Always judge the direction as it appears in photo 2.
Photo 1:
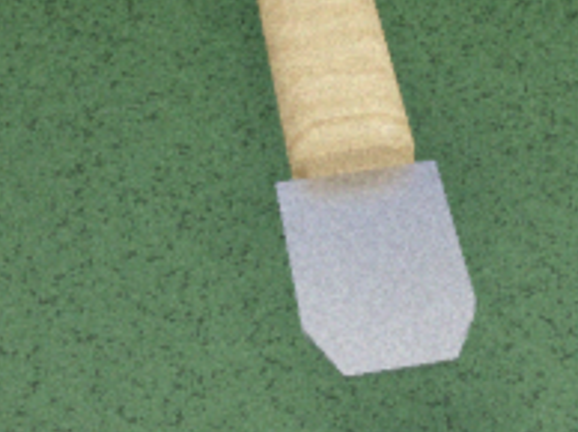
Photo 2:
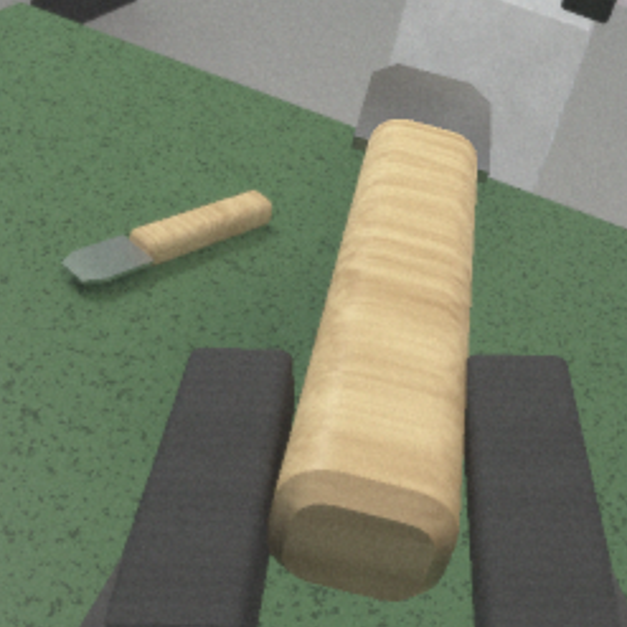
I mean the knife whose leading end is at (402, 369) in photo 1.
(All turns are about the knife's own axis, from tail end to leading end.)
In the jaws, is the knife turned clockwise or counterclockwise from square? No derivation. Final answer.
clockwise

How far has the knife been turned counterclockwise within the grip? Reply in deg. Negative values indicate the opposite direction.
-13

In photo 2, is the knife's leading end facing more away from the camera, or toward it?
away
